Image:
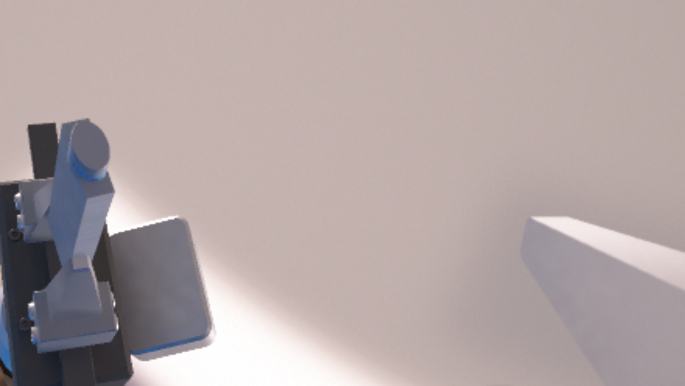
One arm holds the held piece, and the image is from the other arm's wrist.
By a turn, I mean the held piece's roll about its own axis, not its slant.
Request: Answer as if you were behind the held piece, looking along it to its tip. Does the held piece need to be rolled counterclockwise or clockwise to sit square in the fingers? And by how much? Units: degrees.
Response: counterclockwise, 8°
